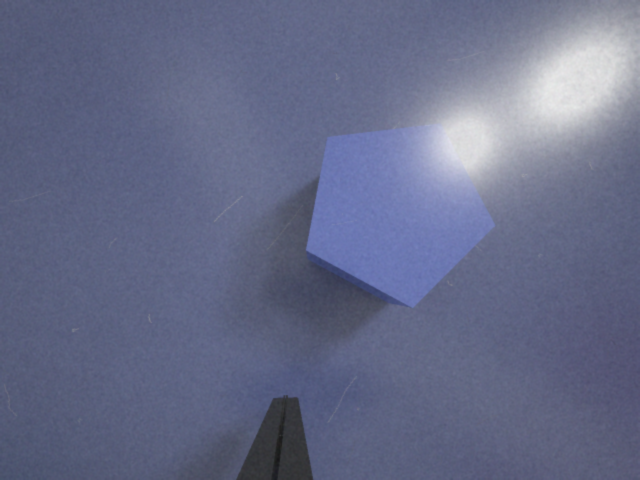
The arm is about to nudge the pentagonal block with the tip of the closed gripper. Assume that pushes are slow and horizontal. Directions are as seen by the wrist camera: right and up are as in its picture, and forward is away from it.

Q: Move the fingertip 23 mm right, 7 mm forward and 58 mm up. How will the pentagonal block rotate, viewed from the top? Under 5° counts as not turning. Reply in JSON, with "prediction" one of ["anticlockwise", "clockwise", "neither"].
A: {"prediction": "clockwise"}

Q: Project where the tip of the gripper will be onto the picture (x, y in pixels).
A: (350, 241)

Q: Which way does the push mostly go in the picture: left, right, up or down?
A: up

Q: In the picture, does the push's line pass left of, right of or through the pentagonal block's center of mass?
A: Left of it
